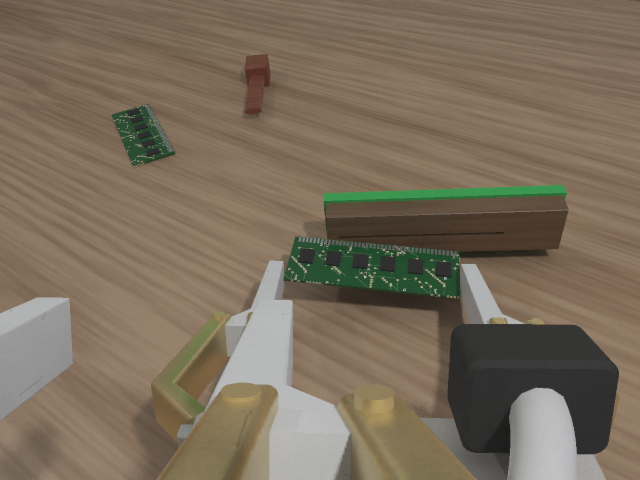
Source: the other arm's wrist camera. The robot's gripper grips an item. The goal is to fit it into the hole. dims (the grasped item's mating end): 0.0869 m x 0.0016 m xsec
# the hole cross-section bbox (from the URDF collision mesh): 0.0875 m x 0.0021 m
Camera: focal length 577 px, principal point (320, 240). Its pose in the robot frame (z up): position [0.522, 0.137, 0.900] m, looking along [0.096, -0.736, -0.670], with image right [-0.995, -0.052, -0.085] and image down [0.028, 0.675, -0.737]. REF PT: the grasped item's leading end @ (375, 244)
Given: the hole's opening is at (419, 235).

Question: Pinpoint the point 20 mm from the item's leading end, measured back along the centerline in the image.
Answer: (372, 271)
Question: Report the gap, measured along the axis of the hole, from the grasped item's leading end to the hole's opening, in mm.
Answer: 7
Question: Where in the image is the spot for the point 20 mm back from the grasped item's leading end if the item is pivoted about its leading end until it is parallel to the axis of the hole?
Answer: (376, 271)
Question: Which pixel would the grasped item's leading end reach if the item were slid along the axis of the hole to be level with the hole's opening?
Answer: (375, 236)
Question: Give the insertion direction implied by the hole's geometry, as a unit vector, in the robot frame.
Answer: [0.00, -1.00, 0.00]
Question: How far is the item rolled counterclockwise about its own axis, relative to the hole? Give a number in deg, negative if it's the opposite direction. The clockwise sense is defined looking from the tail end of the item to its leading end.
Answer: -4
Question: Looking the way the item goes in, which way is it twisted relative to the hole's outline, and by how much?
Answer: Clockwise, 4°
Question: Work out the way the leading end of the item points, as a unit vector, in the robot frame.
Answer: [-0.11, -0.99, 0.00]
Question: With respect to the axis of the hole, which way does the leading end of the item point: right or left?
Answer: right
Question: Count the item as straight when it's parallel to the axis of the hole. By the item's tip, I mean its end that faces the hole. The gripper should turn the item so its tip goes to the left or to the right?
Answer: So the tip goes to the left.
